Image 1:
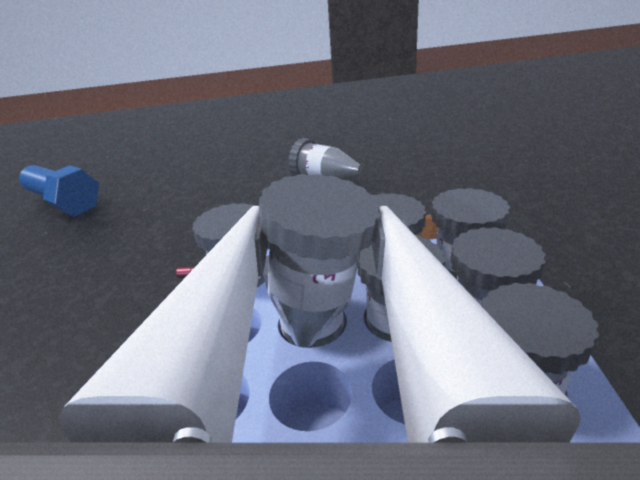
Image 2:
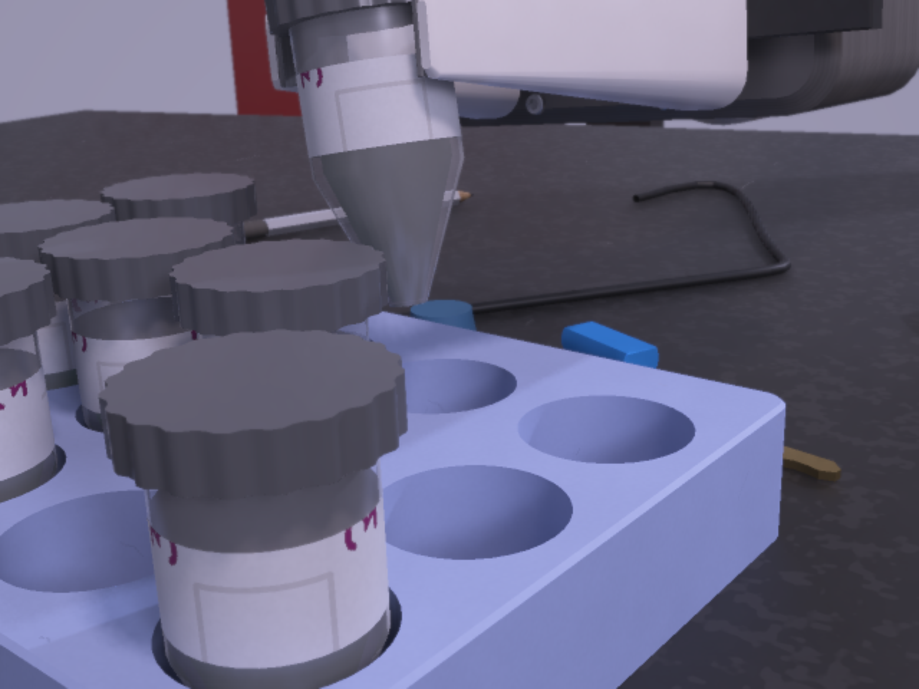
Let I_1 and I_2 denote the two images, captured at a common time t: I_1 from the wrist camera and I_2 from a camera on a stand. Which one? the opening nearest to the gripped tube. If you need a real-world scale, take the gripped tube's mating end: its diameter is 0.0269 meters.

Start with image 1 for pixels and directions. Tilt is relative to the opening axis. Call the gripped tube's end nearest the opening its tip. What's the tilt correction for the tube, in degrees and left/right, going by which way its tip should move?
10° right
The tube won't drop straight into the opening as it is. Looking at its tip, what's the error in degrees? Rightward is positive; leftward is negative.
-10°
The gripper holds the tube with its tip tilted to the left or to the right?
The tip is tilted to the left.
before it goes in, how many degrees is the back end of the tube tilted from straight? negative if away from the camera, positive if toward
+4°
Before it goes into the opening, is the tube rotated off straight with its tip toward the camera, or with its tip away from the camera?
It's rotated with its tip away from the camera.
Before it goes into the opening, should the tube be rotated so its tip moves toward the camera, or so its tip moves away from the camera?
It should be rotated so its tip moves toward the camera.
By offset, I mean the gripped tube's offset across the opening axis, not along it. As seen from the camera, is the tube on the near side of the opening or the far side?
far
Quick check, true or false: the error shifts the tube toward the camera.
False
